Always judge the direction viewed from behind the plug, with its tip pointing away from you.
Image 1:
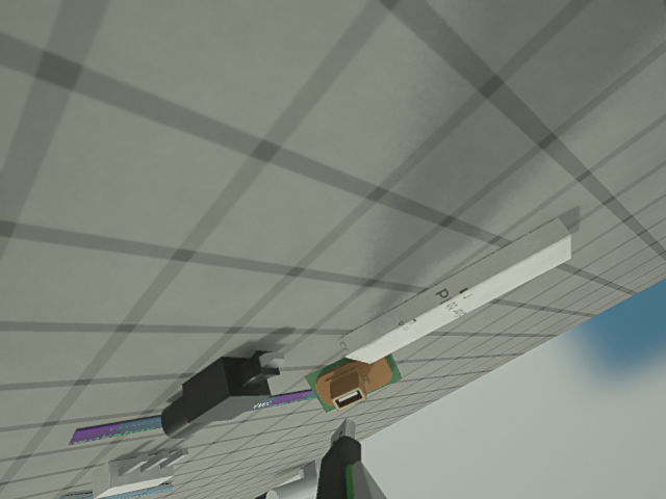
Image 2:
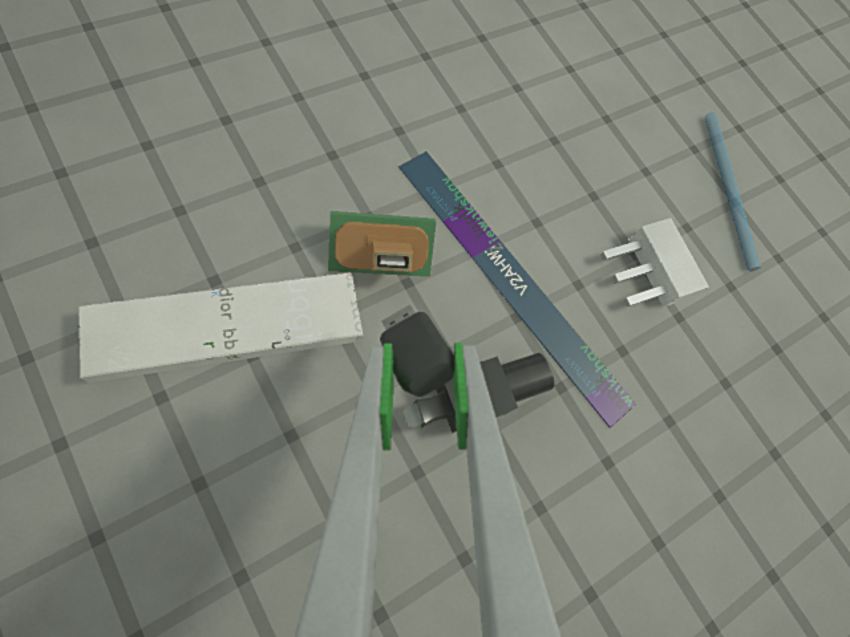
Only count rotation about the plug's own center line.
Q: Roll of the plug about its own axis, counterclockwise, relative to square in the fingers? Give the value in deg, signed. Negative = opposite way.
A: 26
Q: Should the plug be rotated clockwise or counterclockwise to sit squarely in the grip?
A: clockwise
